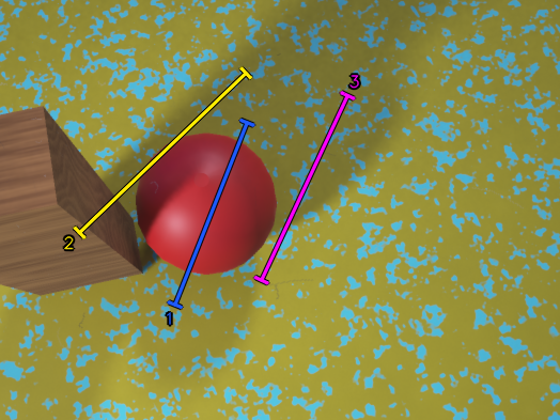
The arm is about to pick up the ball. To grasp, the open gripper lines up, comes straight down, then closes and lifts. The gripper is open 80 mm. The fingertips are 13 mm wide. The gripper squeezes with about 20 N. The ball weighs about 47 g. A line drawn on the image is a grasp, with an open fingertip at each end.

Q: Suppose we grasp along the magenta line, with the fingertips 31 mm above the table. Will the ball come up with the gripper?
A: No.
